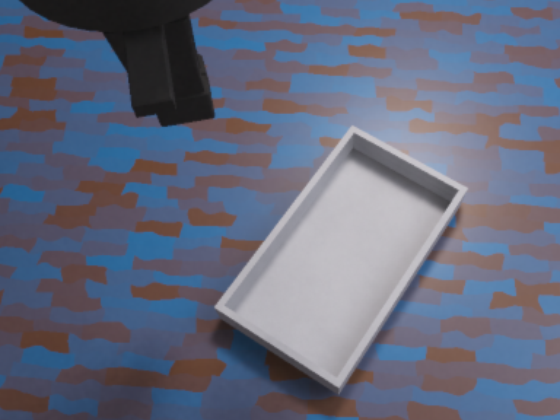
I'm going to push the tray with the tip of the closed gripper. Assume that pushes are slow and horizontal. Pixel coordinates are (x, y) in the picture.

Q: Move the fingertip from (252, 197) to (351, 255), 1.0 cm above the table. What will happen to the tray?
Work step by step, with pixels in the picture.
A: In the picture, it goes mostly right.
The center of mass is at (345, 255).
The push's line passes through the center of mass.
Pushing right, through the center of mass, slides it with almost no turn.
Answer: It slides along with almost no turn.
